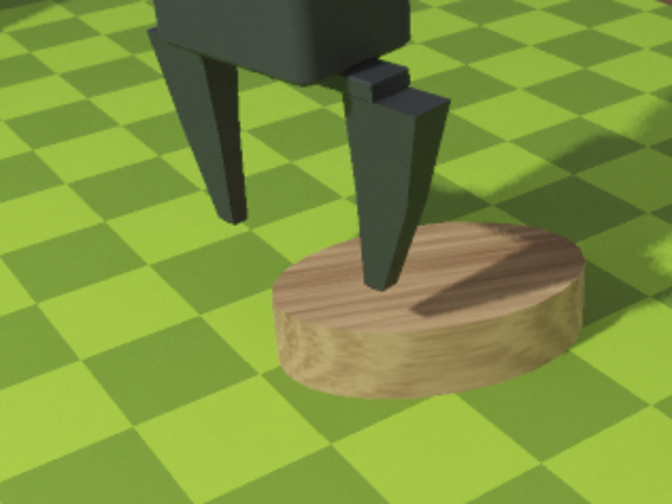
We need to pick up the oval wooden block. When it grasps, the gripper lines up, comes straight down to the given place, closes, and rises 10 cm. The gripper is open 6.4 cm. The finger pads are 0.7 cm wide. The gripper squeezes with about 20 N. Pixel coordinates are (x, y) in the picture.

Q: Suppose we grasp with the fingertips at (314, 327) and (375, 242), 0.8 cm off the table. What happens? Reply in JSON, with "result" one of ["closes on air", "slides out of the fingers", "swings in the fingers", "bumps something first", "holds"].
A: {"result": "bumps something first"}
